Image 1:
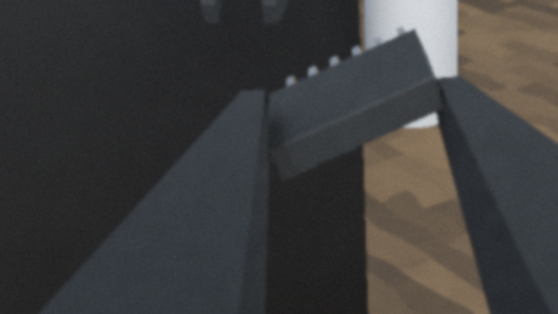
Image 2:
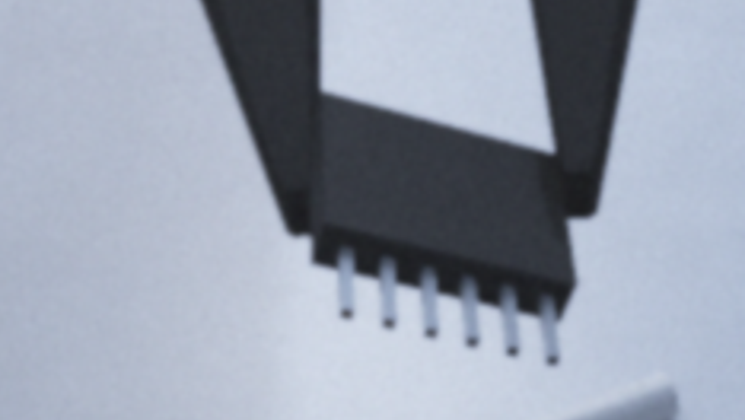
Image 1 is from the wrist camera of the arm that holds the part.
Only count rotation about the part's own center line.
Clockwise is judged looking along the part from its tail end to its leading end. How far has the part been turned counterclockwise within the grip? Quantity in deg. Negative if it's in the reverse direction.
22
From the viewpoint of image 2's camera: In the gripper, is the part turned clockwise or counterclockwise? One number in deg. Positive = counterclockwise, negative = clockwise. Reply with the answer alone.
-22
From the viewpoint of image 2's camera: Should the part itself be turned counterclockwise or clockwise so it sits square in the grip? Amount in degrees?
Counterclockwise, 22°
